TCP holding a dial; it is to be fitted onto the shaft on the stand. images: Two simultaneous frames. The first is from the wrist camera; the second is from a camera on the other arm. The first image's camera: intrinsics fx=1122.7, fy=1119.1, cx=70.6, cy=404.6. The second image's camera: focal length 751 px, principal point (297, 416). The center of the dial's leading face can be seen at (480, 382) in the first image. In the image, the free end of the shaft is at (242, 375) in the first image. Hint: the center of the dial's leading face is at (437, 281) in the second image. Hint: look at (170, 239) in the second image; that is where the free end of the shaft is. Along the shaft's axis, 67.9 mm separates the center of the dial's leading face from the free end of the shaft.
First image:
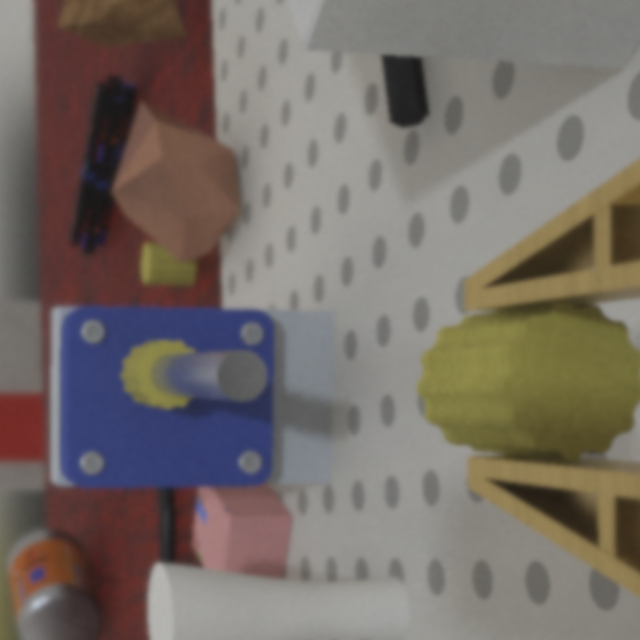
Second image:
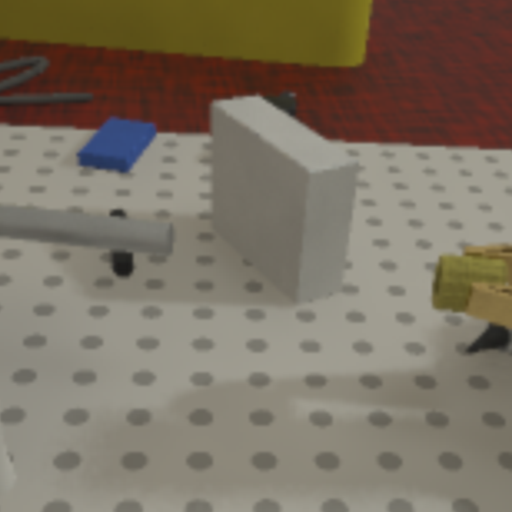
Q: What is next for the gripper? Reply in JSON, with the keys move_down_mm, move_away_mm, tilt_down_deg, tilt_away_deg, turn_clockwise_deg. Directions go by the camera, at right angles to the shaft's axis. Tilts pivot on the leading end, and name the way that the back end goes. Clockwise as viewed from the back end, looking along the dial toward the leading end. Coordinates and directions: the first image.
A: {"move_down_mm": -0.2, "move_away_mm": -3.2, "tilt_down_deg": 1, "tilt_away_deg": -1, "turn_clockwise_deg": 0}
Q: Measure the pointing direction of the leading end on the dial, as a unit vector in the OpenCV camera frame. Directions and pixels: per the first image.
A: [-0.18, -0.01, 0.98]
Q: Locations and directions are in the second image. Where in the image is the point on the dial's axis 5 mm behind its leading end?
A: (457, 283)
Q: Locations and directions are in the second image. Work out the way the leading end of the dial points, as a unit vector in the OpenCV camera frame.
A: [-0.99, -0.11, -0.02]
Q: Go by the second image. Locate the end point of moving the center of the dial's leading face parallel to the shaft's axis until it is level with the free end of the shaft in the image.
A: (170, 251)
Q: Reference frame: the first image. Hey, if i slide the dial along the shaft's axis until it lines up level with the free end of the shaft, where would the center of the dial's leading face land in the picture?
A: (261, 377)
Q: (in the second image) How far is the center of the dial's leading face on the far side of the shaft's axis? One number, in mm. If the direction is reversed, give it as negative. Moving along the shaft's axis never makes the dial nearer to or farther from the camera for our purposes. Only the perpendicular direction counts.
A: 1
